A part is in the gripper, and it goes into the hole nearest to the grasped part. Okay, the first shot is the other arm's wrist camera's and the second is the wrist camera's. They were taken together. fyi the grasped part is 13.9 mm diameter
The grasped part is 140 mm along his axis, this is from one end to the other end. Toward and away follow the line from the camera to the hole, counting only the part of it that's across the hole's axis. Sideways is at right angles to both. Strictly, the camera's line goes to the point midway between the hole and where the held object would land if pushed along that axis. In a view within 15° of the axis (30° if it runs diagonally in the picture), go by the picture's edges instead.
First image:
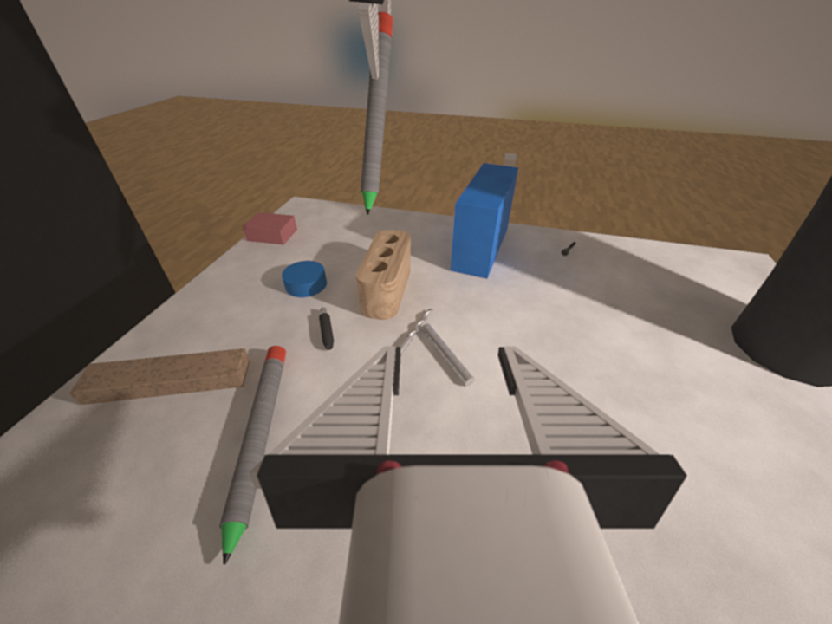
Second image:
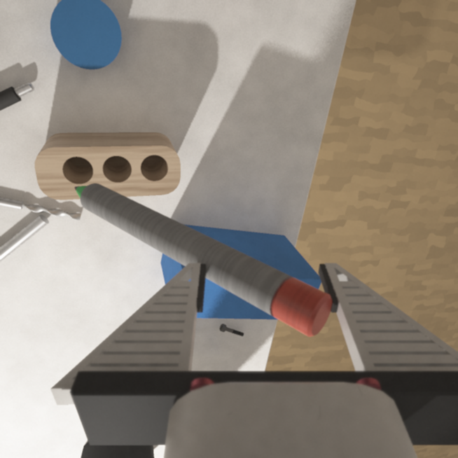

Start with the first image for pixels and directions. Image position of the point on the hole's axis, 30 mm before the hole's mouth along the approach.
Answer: (374, 234)
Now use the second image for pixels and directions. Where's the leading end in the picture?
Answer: (75, 187)
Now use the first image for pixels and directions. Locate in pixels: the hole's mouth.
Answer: (377, 266)
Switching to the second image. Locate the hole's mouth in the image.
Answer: (78, 170)
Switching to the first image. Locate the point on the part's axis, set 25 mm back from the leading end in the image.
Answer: (370, 181)
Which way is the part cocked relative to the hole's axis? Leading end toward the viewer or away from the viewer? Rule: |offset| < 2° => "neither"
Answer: toward
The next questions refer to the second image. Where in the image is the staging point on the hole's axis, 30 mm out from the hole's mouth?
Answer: (73, 187)
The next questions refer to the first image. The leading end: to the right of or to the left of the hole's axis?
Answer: left
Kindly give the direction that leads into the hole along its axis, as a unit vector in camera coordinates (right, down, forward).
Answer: [0.00, 0.76, 0.66]
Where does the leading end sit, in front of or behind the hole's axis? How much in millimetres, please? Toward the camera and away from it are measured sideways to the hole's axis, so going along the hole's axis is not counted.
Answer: 4 mm behind
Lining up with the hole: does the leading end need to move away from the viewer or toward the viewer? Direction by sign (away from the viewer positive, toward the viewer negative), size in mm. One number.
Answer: -4
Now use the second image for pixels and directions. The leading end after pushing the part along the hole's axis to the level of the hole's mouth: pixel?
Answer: (82, 161)
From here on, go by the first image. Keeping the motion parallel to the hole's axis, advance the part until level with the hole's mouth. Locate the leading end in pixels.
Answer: (371, 263)
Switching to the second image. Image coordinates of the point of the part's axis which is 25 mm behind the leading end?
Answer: (103, 202)
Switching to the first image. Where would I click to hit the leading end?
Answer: (367, 214)
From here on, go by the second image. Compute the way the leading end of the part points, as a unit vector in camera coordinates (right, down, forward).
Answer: [-0.75, -0.34, 0.56]
